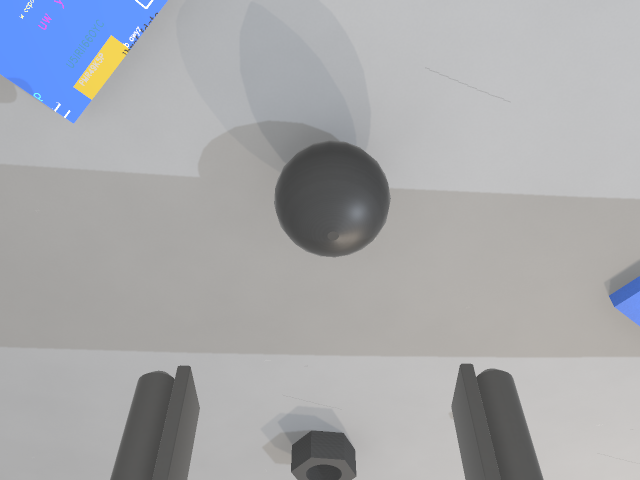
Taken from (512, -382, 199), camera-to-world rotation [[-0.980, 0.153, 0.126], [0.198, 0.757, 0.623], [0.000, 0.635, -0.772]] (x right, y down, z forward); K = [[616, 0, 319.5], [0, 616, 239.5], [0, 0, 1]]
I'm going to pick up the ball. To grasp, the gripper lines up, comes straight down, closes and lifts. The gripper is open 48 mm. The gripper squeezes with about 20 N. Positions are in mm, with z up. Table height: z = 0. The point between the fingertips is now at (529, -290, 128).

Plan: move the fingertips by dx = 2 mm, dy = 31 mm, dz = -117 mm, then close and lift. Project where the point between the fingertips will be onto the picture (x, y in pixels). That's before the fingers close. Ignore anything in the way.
(333, 176)

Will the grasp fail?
No

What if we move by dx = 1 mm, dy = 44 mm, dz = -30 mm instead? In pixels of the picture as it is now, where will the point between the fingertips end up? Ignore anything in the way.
(353, 395)

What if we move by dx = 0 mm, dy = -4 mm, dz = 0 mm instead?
(321, 372)

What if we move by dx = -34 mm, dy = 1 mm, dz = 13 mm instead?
(533, 425)

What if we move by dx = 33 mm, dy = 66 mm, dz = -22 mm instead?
(256, 478)

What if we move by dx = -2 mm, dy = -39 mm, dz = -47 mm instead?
(297, 79)

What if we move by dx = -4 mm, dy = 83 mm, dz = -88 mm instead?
(376, 328)

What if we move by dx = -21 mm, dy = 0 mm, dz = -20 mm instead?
(424, 293)

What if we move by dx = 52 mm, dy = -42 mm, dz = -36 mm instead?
(25, 137)
